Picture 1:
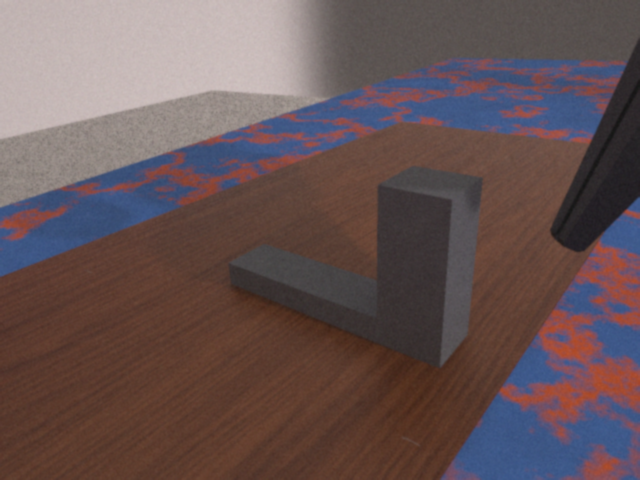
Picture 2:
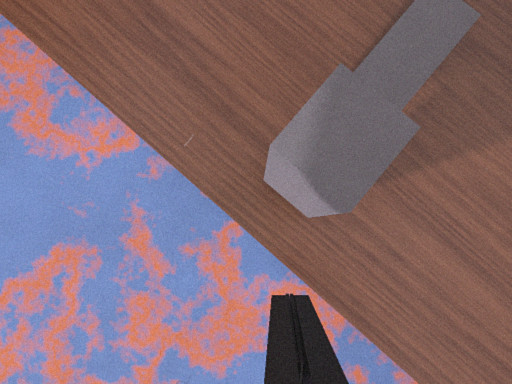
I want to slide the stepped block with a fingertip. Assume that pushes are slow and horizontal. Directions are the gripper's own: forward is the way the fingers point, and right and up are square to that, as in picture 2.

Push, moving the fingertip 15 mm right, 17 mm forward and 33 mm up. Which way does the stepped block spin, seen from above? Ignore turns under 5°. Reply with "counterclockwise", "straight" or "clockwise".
straight

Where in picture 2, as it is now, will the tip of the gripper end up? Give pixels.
(338, 178)

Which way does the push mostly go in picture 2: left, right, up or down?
up

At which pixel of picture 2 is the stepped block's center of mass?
(348, 126)

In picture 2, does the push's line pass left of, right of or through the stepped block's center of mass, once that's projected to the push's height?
Through it
